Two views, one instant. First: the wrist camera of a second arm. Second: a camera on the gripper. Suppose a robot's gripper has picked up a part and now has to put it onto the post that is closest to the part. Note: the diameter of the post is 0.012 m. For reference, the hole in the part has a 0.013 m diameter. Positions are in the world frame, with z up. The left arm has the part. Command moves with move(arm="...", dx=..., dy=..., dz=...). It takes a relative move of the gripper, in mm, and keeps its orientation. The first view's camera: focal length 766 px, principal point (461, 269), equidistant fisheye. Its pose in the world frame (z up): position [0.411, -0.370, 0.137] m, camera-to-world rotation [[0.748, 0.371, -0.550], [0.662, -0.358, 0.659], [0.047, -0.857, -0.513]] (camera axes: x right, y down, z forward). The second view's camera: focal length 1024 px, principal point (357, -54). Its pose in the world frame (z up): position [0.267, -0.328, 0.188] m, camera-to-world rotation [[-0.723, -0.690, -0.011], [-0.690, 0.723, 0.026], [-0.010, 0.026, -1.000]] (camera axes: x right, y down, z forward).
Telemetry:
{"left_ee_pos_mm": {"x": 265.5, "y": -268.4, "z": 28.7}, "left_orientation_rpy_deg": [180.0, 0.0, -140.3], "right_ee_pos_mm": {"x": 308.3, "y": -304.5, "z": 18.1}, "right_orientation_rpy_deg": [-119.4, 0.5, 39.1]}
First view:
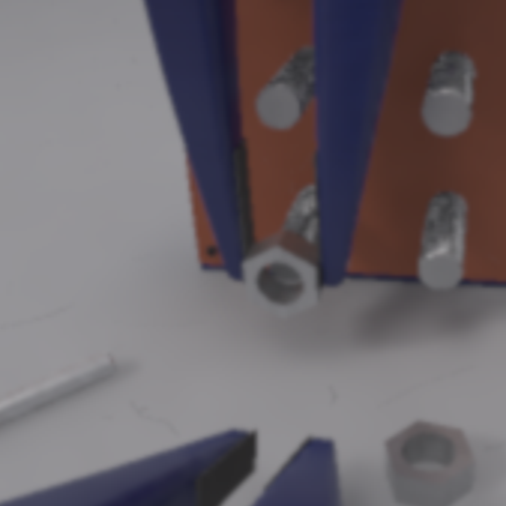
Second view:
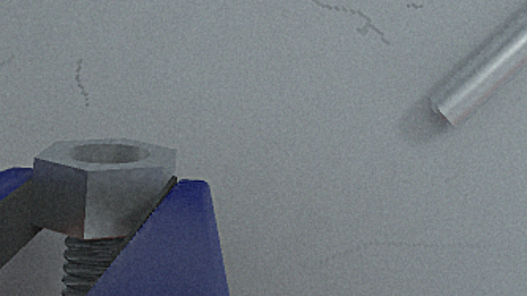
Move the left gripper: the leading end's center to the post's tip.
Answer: move(arm="left", dx=-0.2, dy=0.0, dz=0.1)
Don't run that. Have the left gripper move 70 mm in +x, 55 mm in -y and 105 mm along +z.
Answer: move(arm="left", dx=70.0, dy=-55.0, dz=105.0)
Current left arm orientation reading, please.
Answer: [180.0, 0.0, -140.3]
